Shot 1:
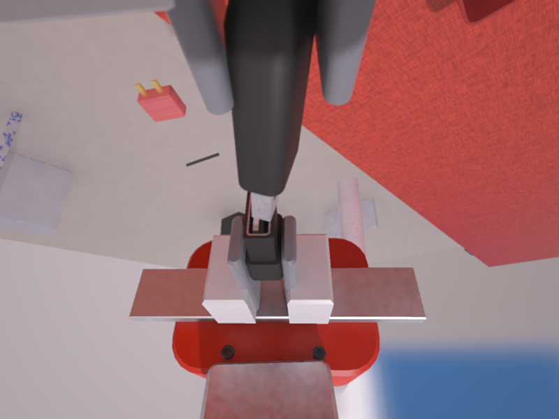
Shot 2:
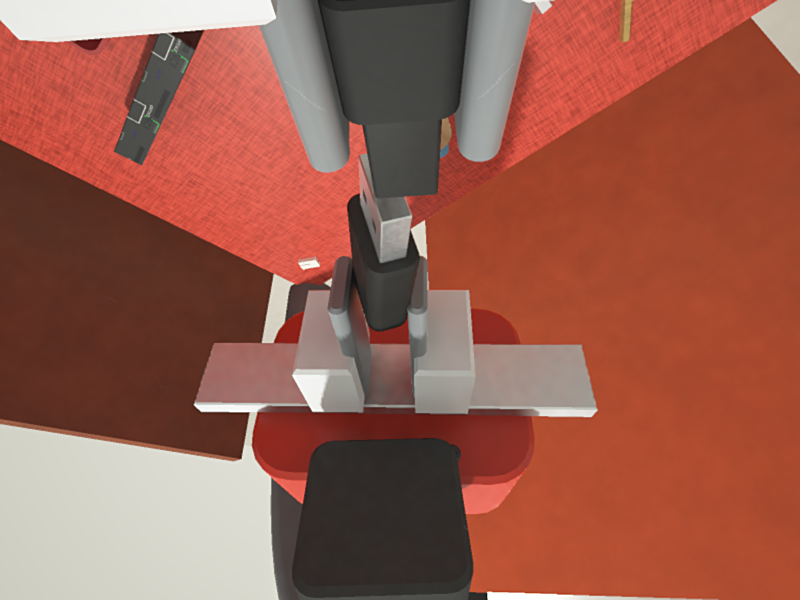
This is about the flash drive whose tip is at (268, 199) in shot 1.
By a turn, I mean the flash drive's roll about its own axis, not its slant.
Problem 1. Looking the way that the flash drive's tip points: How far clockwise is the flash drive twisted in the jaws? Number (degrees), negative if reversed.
18

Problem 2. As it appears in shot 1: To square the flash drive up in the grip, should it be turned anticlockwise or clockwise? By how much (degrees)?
18° anticlockwise

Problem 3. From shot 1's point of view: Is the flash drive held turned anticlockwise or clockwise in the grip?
Clockwise

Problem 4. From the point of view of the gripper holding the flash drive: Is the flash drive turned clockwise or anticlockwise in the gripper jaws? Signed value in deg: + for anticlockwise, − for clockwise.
-18
